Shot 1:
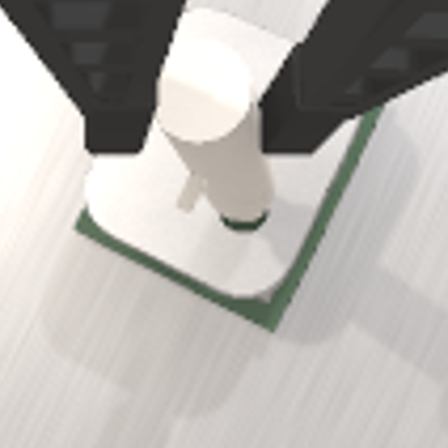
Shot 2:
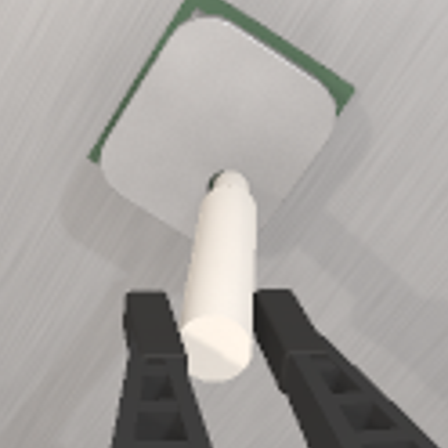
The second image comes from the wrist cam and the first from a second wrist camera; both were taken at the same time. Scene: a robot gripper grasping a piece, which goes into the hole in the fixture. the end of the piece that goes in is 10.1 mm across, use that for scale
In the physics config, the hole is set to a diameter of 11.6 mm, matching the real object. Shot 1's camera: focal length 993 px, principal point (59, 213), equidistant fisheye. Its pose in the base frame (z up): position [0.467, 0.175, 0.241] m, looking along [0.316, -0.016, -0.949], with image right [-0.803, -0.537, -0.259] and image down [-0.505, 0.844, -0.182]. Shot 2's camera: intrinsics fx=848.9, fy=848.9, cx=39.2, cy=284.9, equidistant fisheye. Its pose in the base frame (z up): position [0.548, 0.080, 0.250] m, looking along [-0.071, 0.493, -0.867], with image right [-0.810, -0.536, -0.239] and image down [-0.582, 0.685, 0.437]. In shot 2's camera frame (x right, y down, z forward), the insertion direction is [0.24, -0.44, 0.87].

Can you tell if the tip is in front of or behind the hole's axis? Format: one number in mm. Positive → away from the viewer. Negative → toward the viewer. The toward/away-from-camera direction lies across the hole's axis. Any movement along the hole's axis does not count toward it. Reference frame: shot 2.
-1.4

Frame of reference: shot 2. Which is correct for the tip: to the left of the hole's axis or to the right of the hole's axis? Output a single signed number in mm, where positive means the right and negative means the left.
0.9

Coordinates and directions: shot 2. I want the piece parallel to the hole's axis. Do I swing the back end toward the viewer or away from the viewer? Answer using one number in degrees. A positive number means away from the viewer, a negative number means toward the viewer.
-1.2
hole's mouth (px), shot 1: (243, 207)
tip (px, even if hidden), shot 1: (246, 199)
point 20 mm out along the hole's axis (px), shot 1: (235, 188)
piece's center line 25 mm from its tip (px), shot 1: (237, 177)
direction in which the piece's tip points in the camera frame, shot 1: [0.26, 0.16, 0.95]
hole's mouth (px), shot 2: (227, 190)
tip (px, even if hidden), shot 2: (230, 188)
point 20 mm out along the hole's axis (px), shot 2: (224, 215)
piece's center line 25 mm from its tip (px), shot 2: (227, 222)
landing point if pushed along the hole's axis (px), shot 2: (231, 185)
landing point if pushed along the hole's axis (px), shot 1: (247, 201)

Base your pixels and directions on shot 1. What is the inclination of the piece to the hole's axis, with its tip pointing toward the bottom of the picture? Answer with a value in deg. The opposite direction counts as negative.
-1.2
